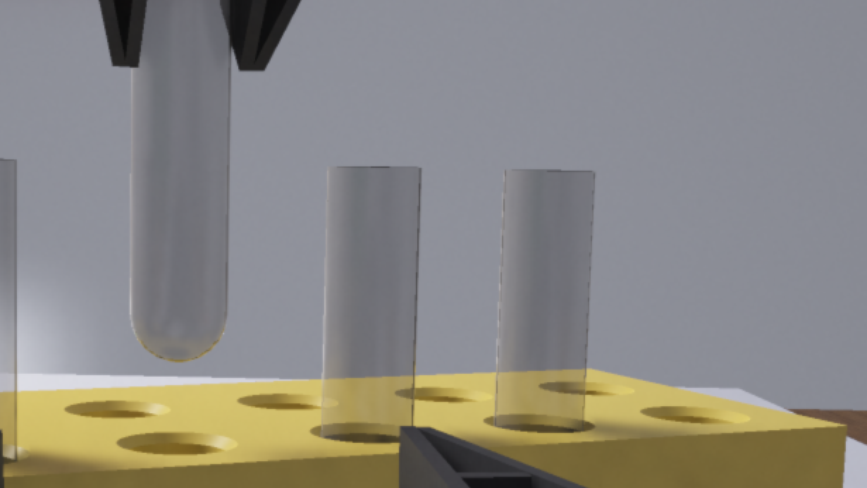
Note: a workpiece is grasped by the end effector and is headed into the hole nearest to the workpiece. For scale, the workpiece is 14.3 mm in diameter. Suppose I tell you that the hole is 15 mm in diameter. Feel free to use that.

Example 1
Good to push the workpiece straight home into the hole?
Yes. It's lined up and straight, so guide it straight in.
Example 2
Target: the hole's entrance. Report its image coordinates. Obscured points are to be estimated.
x=177, y=442
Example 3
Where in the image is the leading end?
x=178, y=360
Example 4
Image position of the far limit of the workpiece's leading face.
x=178, y=359
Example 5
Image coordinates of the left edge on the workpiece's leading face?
x=168, y=360
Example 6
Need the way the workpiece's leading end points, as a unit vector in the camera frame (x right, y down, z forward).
[-0.01, 0.99, 0.11]
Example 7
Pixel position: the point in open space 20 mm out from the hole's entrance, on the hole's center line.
x=178, y=307
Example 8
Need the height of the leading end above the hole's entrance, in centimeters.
1.2
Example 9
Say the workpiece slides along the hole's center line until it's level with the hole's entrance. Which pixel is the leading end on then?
x=177, y=442
